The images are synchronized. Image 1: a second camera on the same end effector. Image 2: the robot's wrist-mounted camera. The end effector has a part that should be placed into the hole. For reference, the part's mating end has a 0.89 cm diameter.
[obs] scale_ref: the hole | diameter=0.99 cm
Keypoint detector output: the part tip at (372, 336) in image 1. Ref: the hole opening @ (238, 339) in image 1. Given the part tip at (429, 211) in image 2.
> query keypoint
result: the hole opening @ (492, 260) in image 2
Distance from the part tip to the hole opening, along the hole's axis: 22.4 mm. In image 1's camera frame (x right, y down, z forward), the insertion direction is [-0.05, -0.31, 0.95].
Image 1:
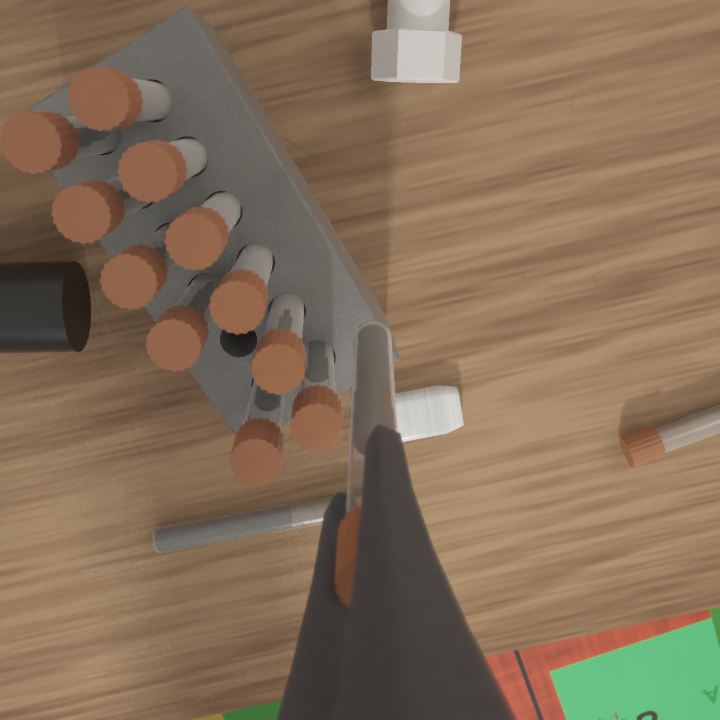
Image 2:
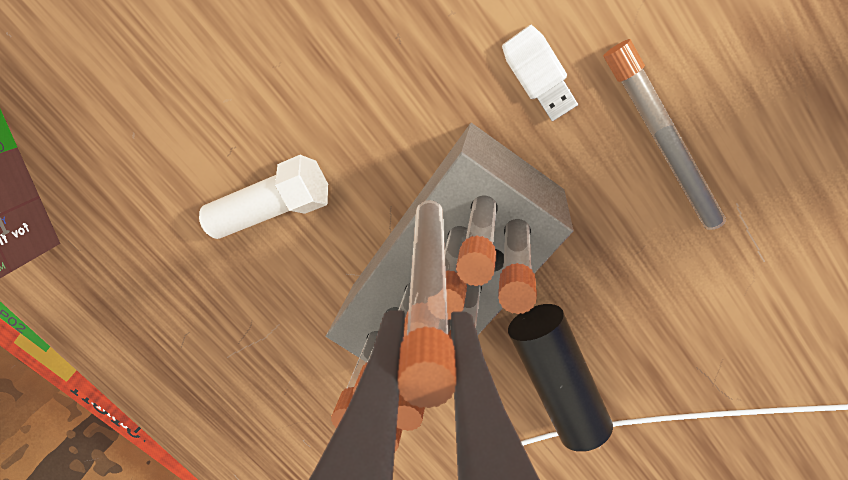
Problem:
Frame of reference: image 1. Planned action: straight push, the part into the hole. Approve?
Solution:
Not yet. Tilt the part's tail end 2.8° to the right and 7.3° toward the viewer, pivoting on its tip. Shift the part 33.4 mm to the left and 10.2 mm away from the viewer. Then guide it straight in.
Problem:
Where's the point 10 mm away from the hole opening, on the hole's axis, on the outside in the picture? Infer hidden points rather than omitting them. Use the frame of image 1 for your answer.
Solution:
(234, 351)
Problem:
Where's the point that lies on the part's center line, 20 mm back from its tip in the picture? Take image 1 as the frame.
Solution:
(373, 373)
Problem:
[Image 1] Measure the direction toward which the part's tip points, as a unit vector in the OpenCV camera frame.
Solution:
[0.01, -0.43, 0.91]
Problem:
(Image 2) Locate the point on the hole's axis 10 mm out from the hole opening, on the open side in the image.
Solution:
(491, 272)
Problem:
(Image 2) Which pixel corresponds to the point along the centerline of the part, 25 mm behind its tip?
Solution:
(428, 244)
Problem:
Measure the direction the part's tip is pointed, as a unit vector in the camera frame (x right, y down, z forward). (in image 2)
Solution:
[0.01, -0.43, 0.91]
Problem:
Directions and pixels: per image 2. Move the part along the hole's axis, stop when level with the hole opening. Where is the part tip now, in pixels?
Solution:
(438, 188)
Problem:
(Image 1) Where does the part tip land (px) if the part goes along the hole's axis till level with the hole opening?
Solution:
(367, 312)
